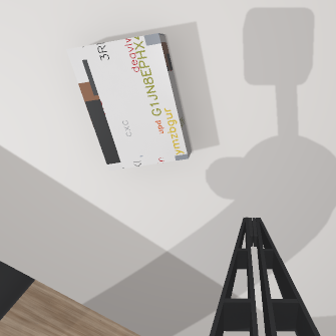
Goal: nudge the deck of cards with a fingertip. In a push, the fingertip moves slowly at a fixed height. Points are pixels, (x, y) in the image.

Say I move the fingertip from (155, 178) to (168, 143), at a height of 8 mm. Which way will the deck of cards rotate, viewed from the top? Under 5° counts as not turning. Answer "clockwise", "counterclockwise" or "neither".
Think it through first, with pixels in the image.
In the image, it goes mostly up.
The center of mass is at (135, 105).
The push's line passes right of the center of mass.
Pushing up, right of the center of mass, turns it counterclockwise.
Answer: counterclockwise
